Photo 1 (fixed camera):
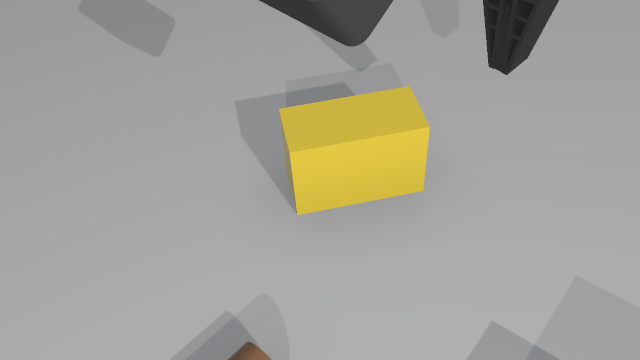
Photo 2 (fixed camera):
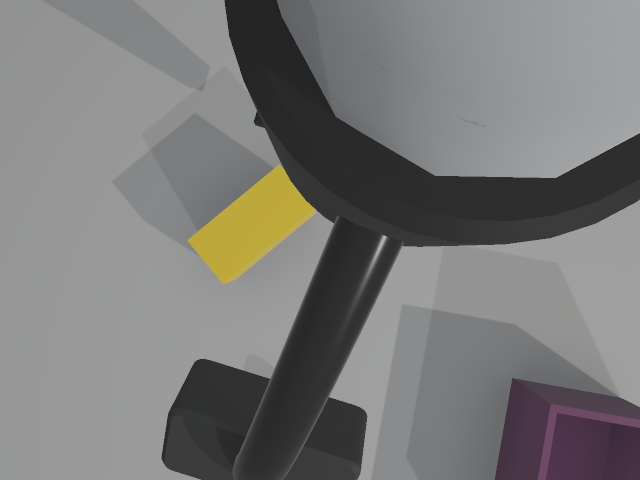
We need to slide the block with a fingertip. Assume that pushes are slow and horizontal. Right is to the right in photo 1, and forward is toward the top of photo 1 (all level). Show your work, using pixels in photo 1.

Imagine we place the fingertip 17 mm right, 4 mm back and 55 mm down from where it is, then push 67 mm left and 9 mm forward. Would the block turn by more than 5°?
Center of mass: (352, 151)
Path: (525, 161) to (380, 152)
Looking along the push, its line passes 1 mm right of the center of mass.
That leaves almost no lever to turn it.
Answer: No
